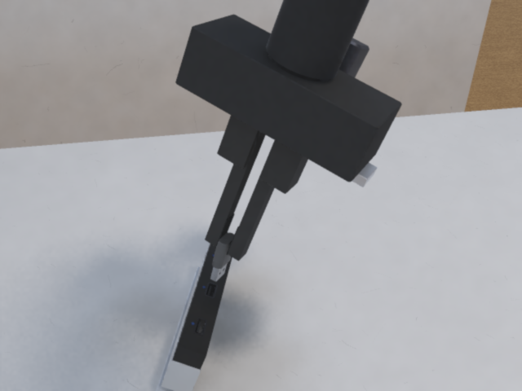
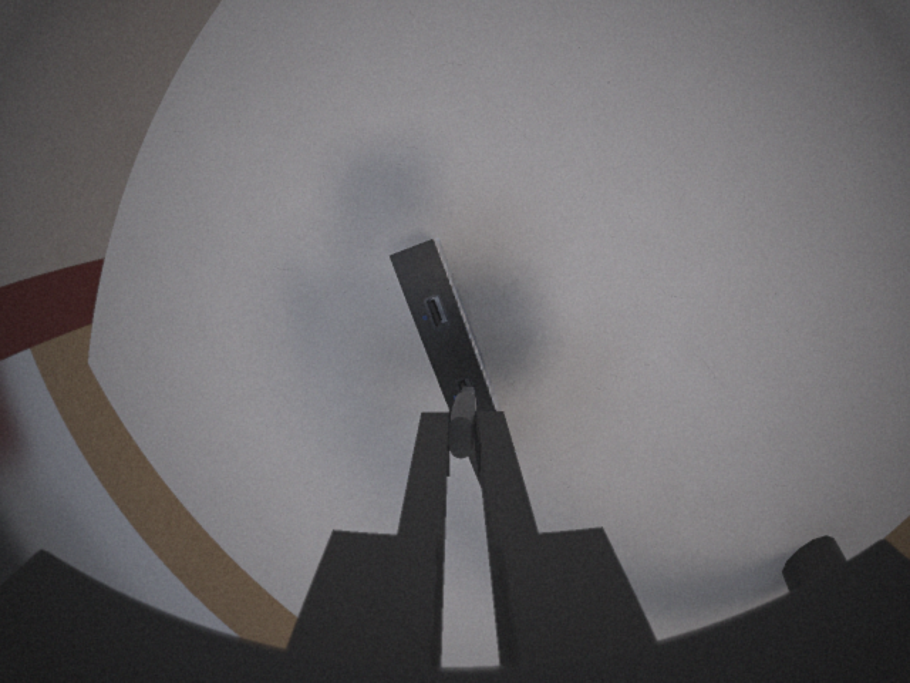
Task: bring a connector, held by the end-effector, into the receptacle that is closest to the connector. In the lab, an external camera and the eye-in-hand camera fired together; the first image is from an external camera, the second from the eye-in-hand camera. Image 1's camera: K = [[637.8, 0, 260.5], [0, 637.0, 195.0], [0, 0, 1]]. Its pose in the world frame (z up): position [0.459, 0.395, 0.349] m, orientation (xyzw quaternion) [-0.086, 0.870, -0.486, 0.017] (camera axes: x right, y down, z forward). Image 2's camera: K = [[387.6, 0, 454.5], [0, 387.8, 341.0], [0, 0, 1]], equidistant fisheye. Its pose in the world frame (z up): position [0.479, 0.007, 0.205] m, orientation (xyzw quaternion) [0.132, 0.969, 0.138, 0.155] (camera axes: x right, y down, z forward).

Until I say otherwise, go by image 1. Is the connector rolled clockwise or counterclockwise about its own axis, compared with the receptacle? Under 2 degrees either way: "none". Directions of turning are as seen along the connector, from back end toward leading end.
Clockwise
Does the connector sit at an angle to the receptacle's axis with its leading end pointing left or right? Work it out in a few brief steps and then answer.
Leading end at [217, 276]
30 mm back along its center line: [226, 241]
If it were straight, that would be at [230, 243]
The difference has a component of 4.7 px left
At about 1.53 px/mm, that's 4.7 / 1.53 = 3.1 mm
Its back end leans asin(3.1 / 30) = 6° that way, so its leading end points right
=> Right
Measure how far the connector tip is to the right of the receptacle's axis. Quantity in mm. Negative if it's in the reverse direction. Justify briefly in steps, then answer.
Leading end at [217, 276], receptacle at [211, 290]
Gap along the axis ≈ 12.2 mm
Pushed straight in, it lands at [212, 288]
Its miss has a component of 0.4 px right
Scale that way ≈ 1.45 px/mm
Offset = 0.4 / 1.45 = 0.3 mm
=> 0.3
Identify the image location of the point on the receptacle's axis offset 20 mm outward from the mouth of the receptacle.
[219, 269]
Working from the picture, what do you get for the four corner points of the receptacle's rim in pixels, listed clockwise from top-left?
[209, 282], [216, 285], [213, 297], [205, 294]
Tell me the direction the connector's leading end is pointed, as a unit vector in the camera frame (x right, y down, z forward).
[-0.24, 0.83, 0.50]
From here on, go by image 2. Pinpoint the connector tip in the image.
[468, 400]
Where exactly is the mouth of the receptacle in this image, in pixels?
[467, 393]
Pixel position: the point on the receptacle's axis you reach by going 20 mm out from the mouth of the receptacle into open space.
[469, 411]
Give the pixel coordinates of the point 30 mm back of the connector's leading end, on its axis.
[461, 434]
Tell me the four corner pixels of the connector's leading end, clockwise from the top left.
[462, 386], [474, 386], [473, 415], [462, 414]
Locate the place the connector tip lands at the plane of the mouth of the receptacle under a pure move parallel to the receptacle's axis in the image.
[467, 390]
